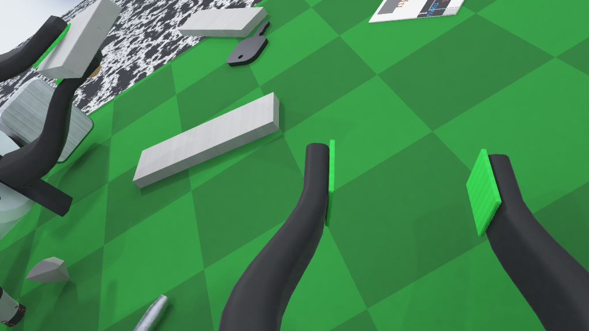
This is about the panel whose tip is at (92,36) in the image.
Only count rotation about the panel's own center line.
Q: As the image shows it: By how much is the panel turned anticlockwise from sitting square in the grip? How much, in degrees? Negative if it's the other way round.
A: +8
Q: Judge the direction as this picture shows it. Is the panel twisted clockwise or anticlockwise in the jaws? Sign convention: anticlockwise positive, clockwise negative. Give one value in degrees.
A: +8
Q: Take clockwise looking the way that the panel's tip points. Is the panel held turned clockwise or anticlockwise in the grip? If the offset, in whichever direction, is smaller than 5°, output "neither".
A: clockwise
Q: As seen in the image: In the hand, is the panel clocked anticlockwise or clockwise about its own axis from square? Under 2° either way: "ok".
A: anticlockwise
